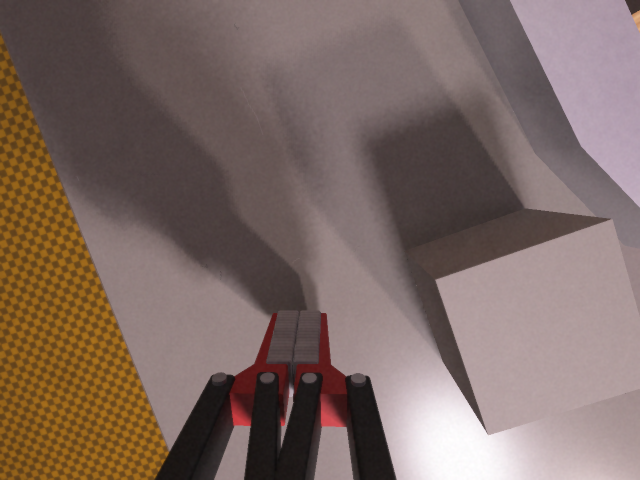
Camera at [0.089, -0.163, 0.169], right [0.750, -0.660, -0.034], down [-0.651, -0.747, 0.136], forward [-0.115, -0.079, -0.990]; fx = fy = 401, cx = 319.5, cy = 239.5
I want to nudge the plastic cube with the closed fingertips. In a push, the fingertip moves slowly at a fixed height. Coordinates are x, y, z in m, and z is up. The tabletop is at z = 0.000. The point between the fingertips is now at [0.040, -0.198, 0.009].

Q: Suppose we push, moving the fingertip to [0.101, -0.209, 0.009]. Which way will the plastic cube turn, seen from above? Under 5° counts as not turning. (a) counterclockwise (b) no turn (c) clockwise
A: c

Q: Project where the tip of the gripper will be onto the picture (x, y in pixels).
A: [432, 251]

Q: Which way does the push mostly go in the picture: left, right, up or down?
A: right
